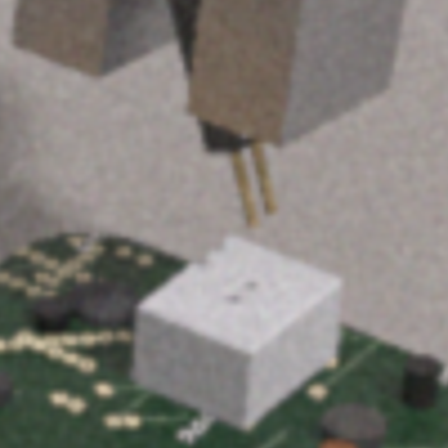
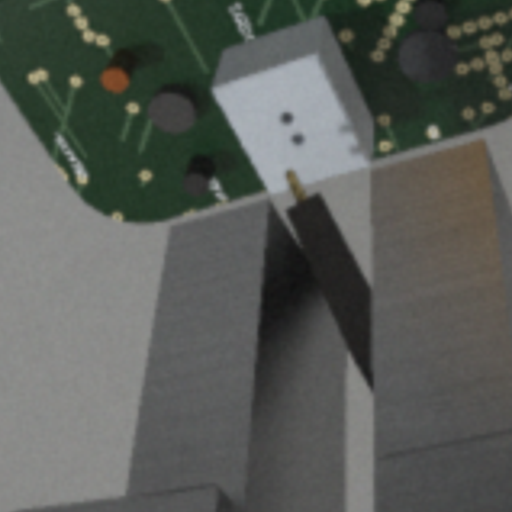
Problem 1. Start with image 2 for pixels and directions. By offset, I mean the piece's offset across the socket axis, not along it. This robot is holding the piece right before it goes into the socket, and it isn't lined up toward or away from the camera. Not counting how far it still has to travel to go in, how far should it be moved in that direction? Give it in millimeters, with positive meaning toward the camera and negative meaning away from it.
+2.7 mm
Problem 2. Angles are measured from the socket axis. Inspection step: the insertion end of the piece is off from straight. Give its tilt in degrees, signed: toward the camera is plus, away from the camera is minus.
-10°
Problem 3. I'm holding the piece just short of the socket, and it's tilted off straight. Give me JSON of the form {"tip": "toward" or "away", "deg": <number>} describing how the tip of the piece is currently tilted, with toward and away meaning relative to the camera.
{"tip": "away", "deg": 10}
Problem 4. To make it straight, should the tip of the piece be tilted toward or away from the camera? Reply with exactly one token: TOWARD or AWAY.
TOWARD
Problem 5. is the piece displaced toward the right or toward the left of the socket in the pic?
toward the right
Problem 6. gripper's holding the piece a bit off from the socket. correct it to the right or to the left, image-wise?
to the left
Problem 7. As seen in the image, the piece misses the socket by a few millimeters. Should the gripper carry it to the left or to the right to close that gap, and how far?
To the left, 1.4 mm
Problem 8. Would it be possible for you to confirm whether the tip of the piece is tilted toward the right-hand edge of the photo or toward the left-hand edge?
It is tilted toward the left-hand edge.
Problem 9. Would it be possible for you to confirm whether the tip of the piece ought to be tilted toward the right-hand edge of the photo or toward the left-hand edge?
It ought to be tilted toward the right-hand edge.
